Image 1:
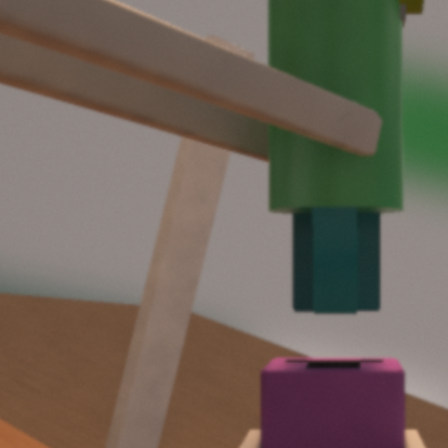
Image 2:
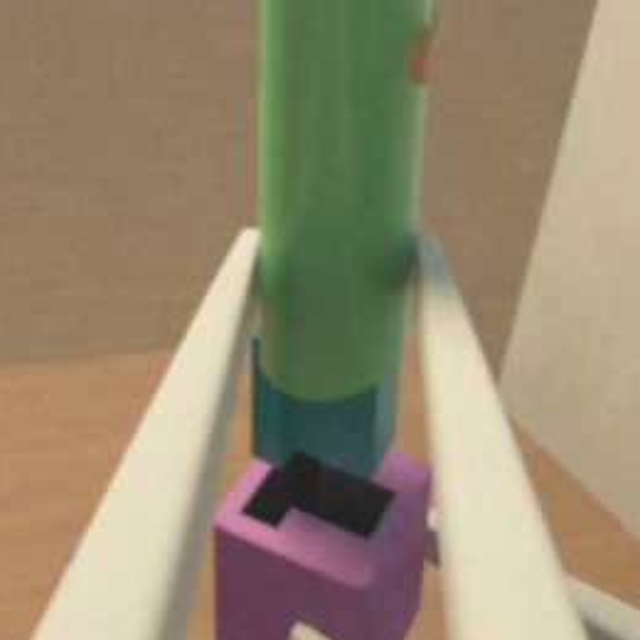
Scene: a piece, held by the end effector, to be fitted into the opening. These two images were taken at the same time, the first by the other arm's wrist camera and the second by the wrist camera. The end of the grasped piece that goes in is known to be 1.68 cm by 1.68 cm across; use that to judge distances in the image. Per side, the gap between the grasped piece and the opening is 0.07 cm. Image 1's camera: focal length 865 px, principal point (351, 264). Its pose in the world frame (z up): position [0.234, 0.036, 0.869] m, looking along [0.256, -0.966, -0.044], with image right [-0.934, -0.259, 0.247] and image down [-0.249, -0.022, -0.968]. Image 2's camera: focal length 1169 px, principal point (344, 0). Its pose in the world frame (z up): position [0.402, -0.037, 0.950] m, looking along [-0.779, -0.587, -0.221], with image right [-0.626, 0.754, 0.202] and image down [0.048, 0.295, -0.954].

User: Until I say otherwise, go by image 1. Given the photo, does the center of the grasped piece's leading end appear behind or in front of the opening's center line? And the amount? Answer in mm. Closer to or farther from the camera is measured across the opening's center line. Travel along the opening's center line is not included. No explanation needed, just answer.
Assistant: 0 mm
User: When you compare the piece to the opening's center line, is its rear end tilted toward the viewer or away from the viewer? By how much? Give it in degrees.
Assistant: 0°
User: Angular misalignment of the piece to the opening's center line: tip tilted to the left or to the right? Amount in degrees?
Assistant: 0°
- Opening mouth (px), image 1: (333, 363)
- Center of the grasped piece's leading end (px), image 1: (336, 312)
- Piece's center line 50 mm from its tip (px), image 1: (335, 44)
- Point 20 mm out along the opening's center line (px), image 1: (333, 255)
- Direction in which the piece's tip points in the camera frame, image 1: [0.00, 1.00, -0.02]
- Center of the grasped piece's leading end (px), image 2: (330, 441)
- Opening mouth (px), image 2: (325, 491)
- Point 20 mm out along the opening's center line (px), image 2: (329, 385)
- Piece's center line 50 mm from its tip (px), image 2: (342, 143)
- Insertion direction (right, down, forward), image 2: [-0.04, 0.91, 0.41]
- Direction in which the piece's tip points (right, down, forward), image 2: [-0.03, 0.91, 0.42]
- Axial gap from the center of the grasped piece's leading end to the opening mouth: 9 mm
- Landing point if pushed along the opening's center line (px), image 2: (328, 489)
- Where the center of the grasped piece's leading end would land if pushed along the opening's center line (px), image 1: (336, 363)
